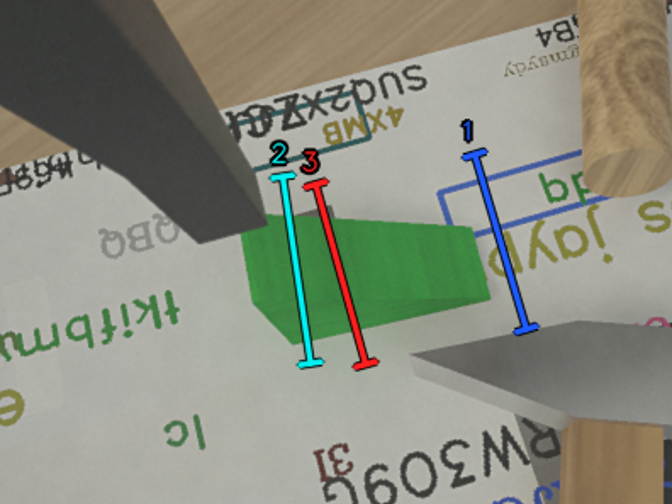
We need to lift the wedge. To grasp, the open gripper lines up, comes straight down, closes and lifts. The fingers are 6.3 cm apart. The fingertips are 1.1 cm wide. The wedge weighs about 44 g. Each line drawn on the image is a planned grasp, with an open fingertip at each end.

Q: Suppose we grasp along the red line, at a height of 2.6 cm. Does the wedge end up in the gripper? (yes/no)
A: yes
